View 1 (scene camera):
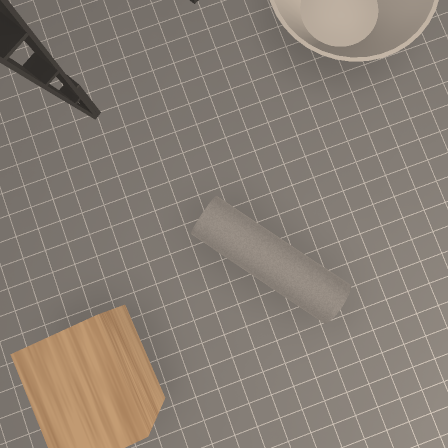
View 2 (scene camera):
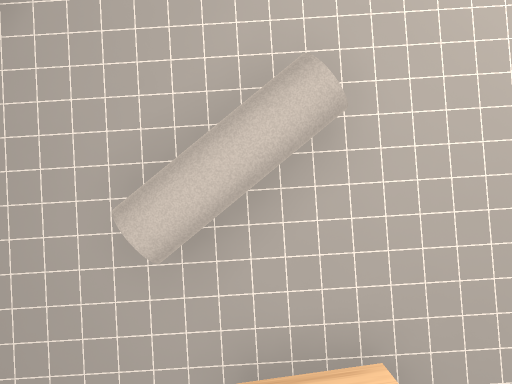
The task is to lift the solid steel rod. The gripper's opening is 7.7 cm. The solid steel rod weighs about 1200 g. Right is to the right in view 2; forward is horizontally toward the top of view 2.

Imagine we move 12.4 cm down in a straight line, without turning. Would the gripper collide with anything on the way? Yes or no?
No
